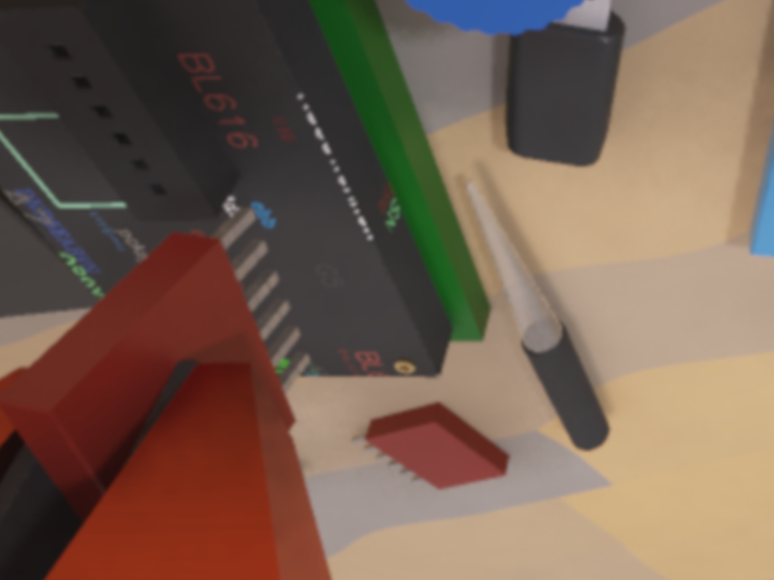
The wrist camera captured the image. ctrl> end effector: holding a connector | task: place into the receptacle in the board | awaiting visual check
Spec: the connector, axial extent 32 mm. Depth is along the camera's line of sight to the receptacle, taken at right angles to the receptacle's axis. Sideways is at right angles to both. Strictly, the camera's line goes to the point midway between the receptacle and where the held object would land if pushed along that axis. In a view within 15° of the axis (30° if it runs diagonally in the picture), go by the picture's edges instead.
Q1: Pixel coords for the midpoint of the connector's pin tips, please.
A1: [277, 289]

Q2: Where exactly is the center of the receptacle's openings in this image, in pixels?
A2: [111, 126]

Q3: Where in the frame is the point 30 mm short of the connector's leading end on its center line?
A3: [107, 490]

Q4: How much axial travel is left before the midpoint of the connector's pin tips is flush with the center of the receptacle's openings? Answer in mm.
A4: 18.6 mm

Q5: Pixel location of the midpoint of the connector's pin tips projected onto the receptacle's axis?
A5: [33, 228]

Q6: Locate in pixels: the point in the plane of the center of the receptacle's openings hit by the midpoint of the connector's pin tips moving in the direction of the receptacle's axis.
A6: [326, 186]

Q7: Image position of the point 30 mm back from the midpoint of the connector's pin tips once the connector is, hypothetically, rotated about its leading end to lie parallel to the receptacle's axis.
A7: [170, 519]

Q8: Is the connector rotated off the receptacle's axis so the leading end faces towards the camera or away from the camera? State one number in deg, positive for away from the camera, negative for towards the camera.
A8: 0

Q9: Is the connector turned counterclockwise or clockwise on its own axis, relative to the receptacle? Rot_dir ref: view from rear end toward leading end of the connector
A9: Clockwise

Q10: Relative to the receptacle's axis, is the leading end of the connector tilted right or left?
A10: Right

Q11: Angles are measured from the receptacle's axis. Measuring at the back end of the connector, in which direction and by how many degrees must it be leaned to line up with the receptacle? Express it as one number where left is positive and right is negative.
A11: -13°
